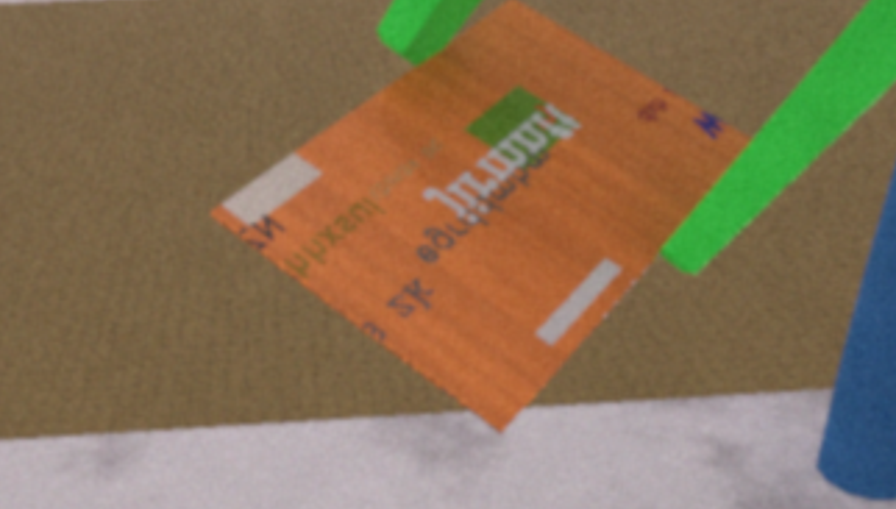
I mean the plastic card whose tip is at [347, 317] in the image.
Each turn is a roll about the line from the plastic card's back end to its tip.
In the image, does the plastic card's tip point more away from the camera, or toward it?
toward
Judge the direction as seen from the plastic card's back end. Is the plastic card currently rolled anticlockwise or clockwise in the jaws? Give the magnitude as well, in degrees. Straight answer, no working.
5° clockwise
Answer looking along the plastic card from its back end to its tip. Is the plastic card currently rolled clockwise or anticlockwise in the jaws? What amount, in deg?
5° clockwise
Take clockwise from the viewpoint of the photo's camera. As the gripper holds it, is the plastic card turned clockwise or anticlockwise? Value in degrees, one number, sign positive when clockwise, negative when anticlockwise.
-5
